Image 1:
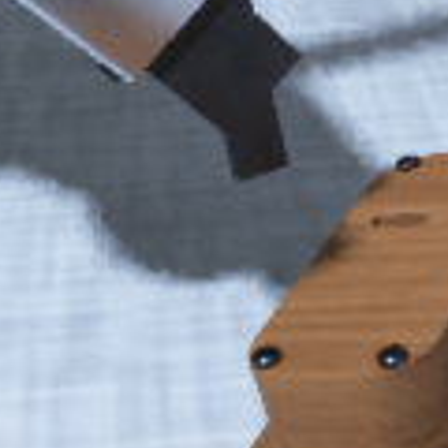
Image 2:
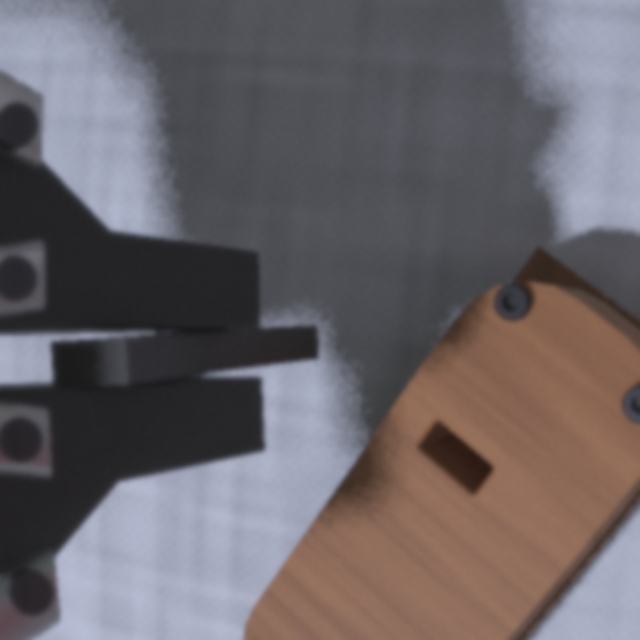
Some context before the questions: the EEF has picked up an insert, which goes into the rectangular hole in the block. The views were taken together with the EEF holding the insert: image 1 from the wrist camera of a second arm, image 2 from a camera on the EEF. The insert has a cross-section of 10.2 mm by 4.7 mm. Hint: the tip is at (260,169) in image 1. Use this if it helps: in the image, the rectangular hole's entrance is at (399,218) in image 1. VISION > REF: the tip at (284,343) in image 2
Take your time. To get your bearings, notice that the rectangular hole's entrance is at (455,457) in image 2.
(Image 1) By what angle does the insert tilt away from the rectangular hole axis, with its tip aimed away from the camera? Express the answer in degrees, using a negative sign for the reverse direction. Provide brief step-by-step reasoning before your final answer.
Tip at (260,169)
10 mm back along its center line: (248,120)
If it were straight, that would be at (246,120)
The difference has a component of 0.6 px nearer to the camera
At about 1.9 px/mm, that's 0.6 / 1.9 = 0.3 mm
Its back end leans asin(0.3 / 10) = 2° that way, so its tip points further from the camera
Final answer: 2
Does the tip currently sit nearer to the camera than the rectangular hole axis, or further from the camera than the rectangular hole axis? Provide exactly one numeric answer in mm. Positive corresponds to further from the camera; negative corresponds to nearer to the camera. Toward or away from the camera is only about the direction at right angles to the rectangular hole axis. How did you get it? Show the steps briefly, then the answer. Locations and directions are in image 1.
Image 1: tip at (260,169), rectangular hole at (399,218)
Image 2: tip at (284,343), rectangular hole at (455,457)
Let g be the gap along the axis, d the offset away from image 1's camera, and s the offset to the right in image 1
s ≈ -22.1 mm
In image 1 it looks 14.8 mm out along the axis: 0.91 g + 0.42 d + 0.02 s = 14.8
In image 2 it looks -21.0 mm across the axis (down is positive): -0.89 d + 0.46 s = -21.0
Solving: g = 11.1 mm, d = 12.2 mm
Final answer: 12.2
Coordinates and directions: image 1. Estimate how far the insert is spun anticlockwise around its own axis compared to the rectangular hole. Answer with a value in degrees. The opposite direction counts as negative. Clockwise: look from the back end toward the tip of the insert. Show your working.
Across its tip, its midline runs from (234,178) to (286,161)
Matched to the rectangular hole, that would run from (236,170) to (285,169)
So it's rolled about 39° anticlockwise
Final answer: 39
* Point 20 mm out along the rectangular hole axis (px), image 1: (374,117)
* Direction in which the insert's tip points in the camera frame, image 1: [0.13, 0.90, 0.43]
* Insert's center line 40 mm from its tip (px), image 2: (88,362)
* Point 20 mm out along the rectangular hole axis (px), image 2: (391,476)
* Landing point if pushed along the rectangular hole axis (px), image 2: (325,342)
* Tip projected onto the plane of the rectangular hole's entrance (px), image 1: (276,223)
